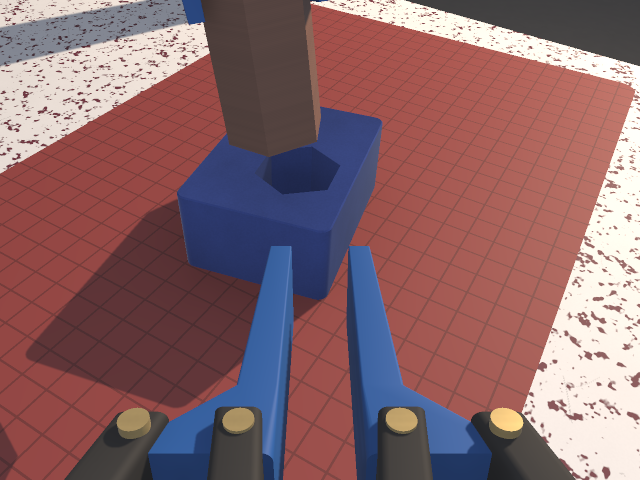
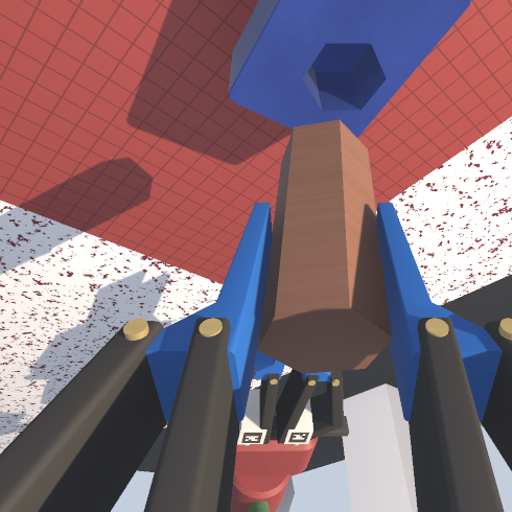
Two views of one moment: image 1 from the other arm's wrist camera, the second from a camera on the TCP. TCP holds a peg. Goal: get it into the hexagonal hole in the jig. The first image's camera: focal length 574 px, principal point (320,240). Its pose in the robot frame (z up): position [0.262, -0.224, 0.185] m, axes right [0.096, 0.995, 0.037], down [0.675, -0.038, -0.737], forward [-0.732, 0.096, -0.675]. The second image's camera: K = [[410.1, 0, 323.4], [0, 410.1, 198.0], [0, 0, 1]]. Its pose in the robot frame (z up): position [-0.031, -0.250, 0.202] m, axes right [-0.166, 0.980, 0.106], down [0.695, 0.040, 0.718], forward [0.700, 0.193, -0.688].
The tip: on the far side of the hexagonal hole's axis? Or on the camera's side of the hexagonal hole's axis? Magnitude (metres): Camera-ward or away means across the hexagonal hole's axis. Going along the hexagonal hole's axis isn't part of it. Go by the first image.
0.0193 m to the camera's side
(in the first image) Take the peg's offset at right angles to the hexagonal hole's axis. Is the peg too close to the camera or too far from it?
Too close
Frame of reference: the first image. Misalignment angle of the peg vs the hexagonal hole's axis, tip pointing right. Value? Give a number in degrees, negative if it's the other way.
7
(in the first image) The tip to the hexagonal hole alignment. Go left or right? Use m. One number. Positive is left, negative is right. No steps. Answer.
-0.0087
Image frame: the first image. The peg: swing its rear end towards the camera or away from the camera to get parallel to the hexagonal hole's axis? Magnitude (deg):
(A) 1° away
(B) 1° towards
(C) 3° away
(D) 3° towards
D
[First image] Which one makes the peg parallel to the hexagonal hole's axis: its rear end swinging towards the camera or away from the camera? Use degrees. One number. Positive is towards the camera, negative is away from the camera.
3
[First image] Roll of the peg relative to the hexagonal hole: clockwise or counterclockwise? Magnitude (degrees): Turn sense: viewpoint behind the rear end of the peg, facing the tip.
14° counterclockwise
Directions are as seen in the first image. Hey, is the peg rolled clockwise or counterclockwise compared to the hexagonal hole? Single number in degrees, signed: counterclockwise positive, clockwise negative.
14
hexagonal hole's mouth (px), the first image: (298,169)
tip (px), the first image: (276,130)
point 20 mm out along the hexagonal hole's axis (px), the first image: (298,129)
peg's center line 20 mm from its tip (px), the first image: (268,79)
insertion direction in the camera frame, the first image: [-0.04, 0.74, 0.68]
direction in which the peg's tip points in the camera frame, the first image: [0.08, 0.76, 0.64]
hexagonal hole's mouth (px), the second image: (344,78)
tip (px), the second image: (323,155)
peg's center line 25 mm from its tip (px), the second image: (323,195)
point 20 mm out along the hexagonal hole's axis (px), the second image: (351,104)
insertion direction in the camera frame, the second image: [-0.11, -0.72, 0.69]
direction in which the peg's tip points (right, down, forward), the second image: [0.00, -0.67, 0.74]
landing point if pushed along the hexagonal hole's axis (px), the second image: (316,112)
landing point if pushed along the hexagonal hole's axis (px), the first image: (277,196)
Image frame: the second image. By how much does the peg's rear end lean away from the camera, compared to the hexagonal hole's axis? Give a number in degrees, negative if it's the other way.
-5
